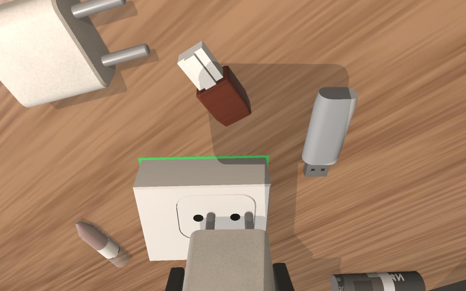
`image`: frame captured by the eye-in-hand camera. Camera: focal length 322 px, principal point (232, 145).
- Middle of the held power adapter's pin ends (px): (229, 214)
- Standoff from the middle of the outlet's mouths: 1.6 mm

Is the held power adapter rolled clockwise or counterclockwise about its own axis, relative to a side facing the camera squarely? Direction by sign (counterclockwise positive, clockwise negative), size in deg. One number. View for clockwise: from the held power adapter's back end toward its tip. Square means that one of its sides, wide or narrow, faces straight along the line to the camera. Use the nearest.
1

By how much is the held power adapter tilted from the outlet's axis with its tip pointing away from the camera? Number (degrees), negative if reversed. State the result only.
4

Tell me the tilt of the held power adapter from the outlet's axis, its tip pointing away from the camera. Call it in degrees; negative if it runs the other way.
4
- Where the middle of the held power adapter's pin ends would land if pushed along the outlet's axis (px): (229, 212)

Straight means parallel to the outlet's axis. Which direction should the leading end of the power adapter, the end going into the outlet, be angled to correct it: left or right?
left

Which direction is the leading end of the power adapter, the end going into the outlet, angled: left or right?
right
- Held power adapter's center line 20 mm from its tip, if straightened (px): (231, 247)

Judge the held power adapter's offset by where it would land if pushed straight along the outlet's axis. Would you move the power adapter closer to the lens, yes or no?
No
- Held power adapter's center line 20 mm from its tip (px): (229, 245)

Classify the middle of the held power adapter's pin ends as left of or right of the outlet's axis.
Right

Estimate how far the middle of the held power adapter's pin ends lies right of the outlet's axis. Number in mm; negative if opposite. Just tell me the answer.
6.6
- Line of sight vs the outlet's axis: 47 degrees
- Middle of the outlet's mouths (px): (216, 217)
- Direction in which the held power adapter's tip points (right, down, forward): [0.00, -0.50, 0.87]
